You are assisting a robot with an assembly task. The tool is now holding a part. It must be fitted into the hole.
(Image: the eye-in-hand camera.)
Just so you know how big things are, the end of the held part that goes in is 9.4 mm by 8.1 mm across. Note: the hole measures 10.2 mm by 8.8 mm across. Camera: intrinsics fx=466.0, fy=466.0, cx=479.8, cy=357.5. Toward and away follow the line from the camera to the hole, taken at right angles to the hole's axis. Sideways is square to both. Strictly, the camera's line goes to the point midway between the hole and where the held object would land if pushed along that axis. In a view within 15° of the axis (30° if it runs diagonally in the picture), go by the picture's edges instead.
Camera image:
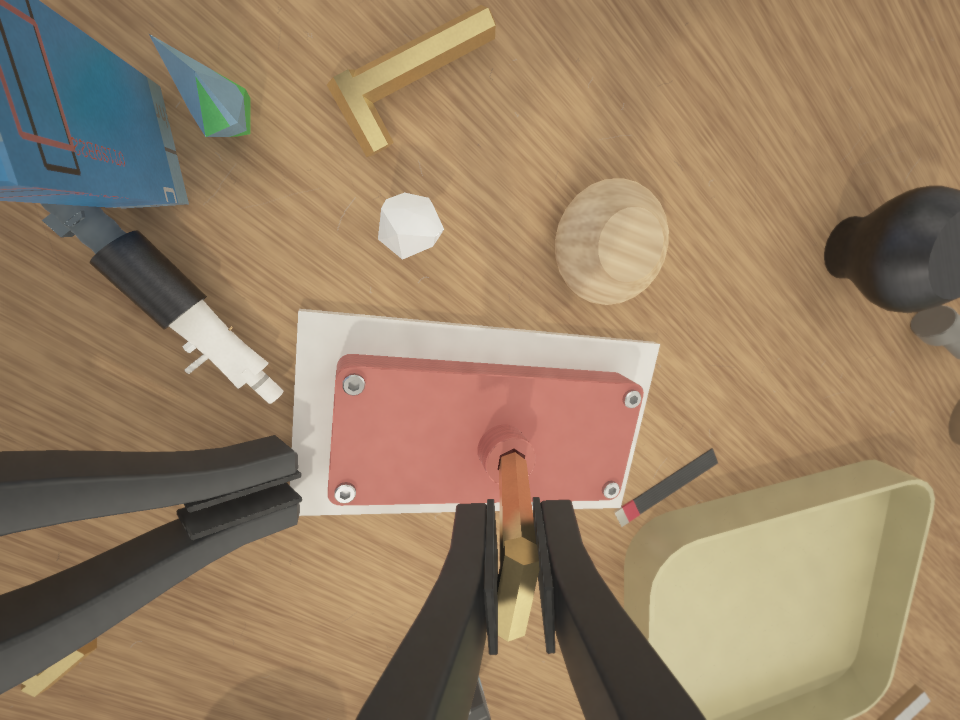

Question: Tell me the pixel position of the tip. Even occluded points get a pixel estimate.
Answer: (512, 464)
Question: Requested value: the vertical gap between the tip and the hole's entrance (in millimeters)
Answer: 1.2 mm
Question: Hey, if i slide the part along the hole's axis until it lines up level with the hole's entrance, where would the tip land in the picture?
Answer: (511, 462)
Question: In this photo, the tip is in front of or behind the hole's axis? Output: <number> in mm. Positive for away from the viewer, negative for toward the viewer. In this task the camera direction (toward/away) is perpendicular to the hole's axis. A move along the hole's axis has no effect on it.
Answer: 0.0
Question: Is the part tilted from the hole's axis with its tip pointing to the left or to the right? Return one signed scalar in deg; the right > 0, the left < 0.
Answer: 14.4
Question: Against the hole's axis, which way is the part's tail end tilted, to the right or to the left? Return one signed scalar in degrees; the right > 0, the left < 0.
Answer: -14.4
